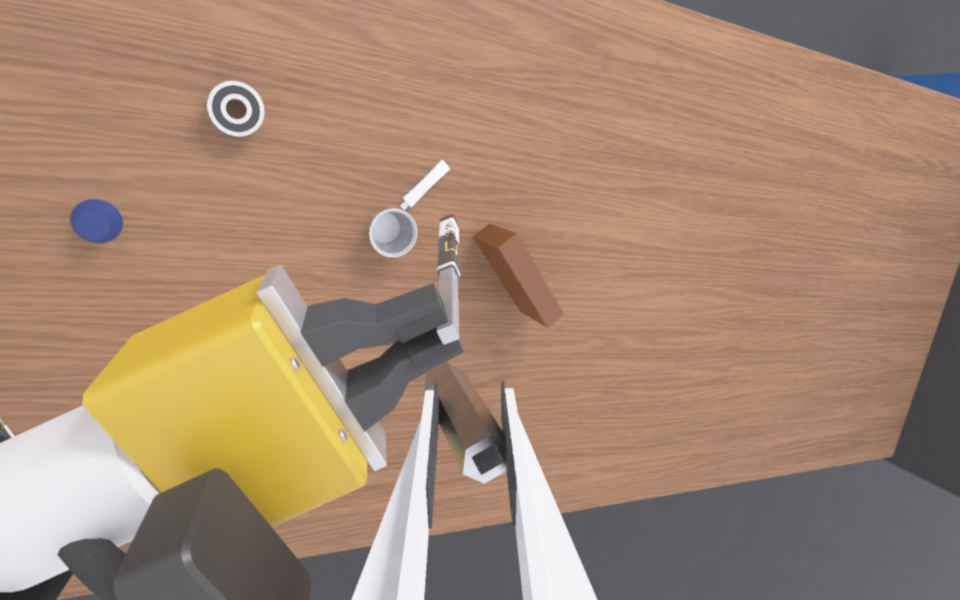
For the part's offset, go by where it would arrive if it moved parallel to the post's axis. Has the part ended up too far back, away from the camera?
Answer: Yes

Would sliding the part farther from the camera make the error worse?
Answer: Yes

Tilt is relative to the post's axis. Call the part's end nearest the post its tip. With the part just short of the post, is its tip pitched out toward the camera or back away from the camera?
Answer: Back away from the camera

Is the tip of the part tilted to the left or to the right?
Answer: The tip is tilted to the left.

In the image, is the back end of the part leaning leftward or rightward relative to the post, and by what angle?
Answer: Rightward, 15°

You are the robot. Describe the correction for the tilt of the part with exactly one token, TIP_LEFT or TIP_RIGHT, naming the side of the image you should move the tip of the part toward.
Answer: TIP_RIGHT

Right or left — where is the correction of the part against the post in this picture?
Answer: Right

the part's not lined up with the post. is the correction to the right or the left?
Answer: to the right
